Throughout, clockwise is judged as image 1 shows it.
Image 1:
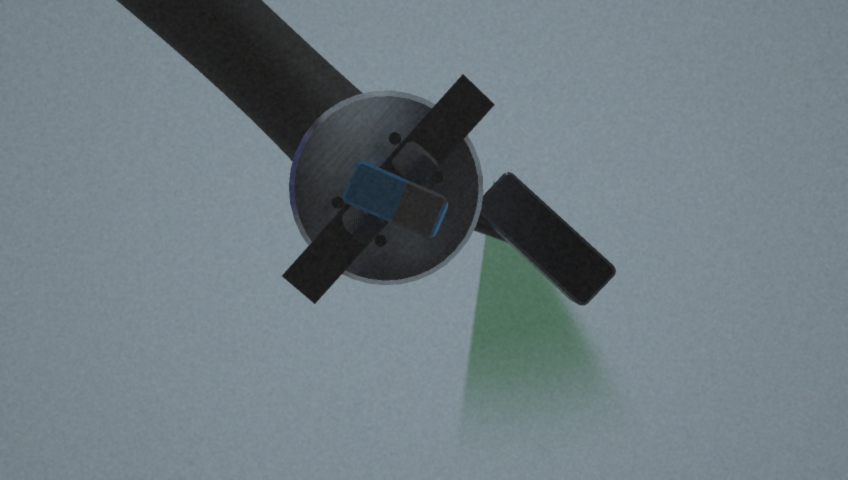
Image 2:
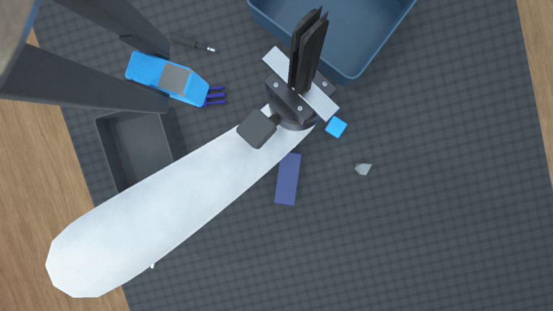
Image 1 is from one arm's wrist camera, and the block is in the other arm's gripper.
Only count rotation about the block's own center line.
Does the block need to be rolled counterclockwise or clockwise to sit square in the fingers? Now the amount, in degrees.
Clockwise, 19 degrees

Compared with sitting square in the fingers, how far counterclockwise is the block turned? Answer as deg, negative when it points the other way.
+19
